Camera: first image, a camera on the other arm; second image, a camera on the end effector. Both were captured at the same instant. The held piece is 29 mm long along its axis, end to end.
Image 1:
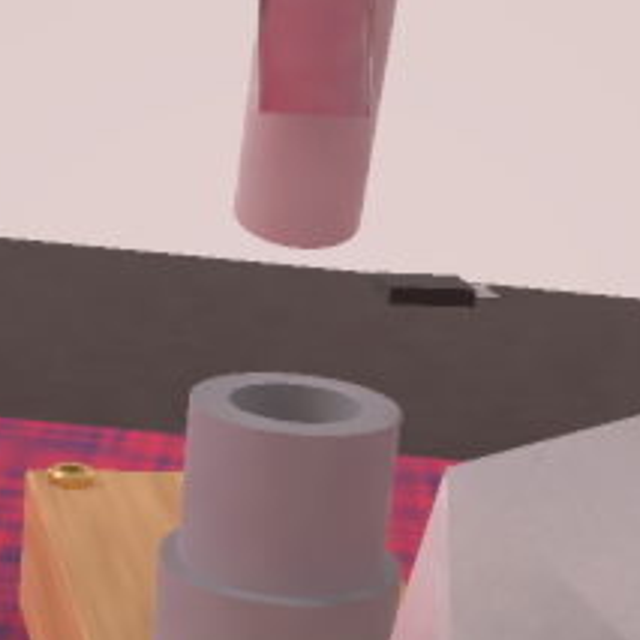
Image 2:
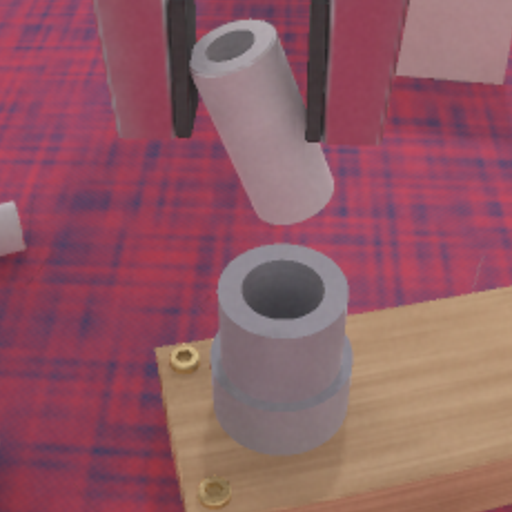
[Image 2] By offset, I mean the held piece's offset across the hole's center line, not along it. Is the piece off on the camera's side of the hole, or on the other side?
the other side

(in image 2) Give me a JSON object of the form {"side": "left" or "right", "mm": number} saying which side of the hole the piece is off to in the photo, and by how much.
{"side": "right", "mm": 1}

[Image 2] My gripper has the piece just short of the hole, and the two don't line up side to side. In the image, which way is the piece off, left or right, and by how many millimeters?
Right, 1 mm

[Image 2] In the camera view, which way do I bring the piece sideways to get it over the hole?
To the left

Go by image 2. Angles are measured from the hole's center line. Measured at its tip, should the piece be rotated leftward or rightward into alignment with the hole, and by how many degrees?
Leftward, 19°

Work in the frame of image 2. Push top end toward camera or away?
away

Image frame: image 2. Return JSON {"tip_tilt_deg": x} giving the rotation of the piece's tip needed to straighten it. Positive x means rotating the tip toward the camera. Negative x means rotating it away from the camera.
{"tip_tilt_deg": 2}

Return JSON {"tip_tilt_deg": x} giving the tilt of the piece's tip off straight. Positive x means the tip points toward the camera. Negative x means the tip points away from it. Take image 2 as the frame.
{"tip_tilt_deg": -2}
